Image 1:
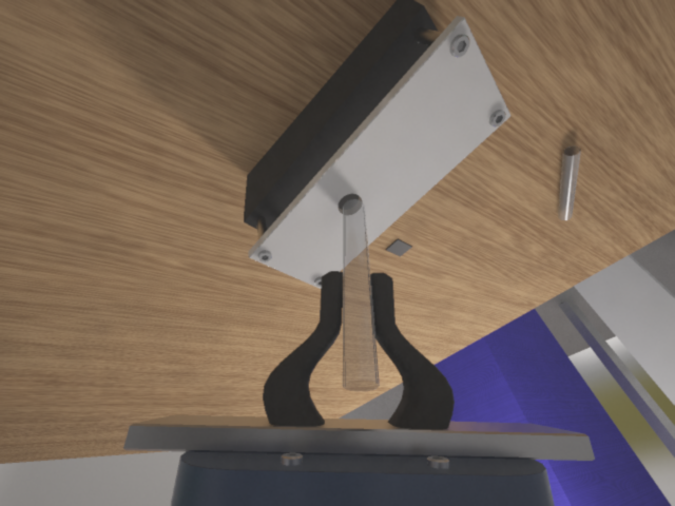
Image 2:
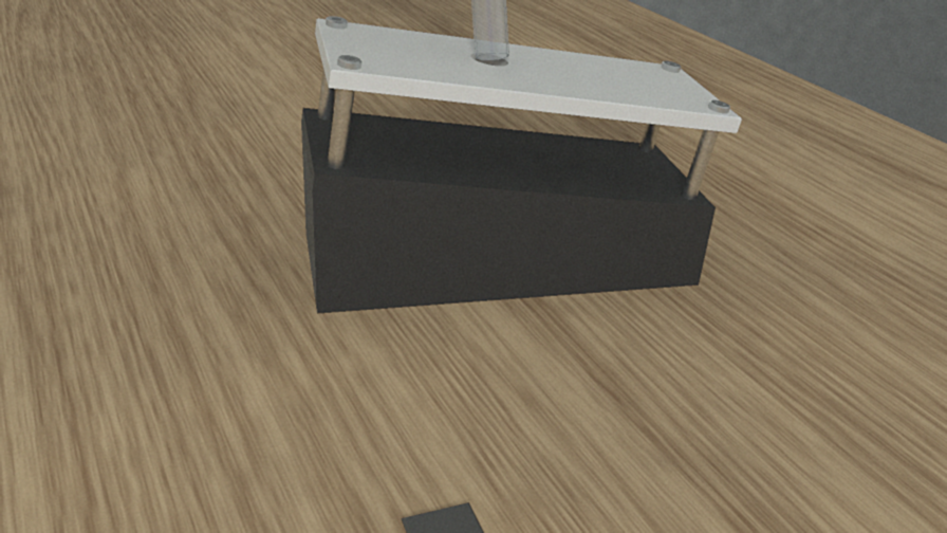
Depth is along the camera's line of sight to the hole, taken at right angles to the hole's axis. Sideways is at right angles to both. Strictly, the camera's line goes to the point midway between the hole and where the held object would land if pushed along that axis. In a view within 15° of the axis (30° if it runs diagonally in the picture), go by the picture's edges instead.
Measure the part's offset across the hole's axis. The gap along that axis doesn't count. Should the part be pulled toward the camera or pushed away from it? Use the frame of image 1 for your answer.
pulled
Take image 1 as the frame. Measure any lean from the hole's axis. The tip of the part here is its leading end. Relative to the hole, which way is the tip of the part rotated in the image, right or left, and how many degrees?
Right, 16 degrees
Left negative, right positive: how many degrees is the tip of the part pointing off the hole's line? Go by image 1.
16°
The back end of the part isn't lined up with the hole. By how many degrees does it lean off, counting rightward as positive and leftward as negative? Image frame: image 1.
-16°
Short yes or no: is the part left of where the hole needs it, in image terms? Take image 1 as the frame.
No
